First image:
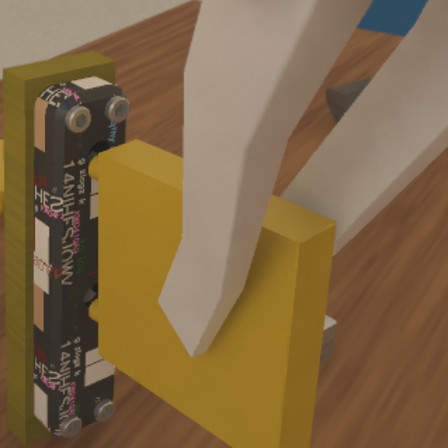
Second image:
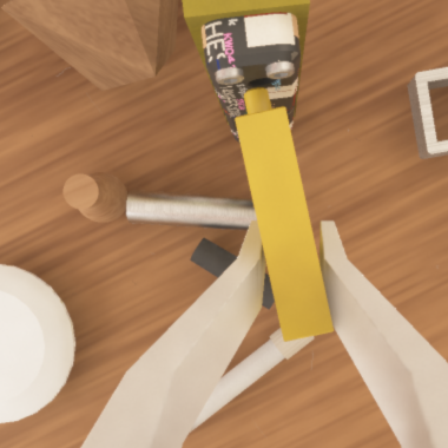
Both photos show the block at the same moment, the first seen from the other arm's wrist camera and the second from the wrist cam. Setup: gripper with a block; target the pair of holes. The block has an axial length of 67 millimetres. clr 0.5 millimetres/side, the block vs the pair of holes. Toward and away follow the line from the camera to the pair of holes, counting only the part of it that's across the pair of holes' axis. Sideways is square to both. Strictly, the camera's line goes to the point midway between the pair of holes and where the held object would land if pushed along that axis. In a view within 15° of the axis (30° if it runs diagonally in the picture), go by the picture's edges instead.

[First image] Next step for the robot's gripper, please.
Tilt the block's tail end 5 degrees down in the image and 3 degrees closer to the camera, pivoting on its leading end. Move the block 2.7 mm up in the image. Then guide it straight in.
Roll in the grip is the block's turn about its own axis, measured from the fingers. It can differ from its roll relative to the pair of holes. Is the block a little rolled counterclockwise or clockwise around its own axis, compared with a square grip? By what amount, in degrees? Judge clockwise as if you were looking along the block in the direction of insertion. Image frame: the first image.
0 degrees
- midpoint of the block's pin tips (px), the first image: (96, 239)
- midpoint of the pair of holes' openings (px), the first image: (97, 228)
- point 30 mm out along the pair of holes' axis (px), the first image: (171, 278)
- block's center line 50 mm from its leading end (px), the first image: (243, 320)
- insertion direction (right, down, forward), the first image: [-0.56, -0.33, 0.76]
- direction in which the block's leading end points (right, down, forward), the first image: [-0.64, -0.29, 0.71]
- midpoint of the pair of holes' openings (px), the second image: (265, 102)
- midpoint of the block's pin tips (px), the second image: (259, 111)
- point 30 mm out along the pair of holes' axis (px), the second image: (277, 201)
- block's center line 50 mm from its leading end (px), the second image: (294, 270)
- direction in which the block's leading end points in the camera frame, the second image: [-0.21, -0.98, -0.02]
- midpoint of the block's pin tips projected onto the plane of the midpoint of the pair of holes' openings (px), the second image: (259, 104)
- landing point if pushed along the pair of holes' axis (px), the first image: (92, 236)
